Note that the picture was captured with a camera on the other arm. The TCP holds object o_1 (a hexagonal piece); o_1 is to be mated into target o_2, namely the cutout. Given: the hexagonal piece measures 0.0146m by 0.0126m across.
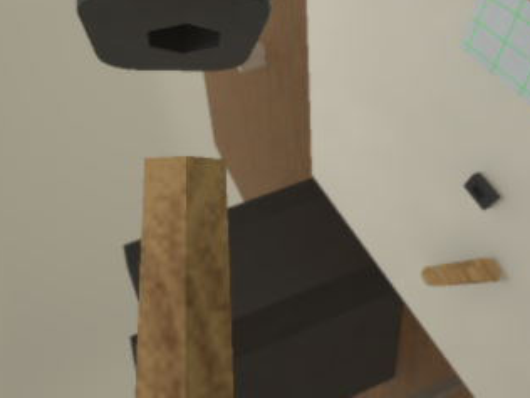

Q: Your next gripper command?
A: It's lined up and straight, so push it straight in.
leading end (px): (184, 161)
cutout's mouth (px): (185, 40)
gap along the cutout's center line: 0.021 m
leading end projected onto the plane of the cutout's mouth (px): (185, 40)
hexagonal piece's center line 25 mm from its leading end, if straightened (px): (183, 350)
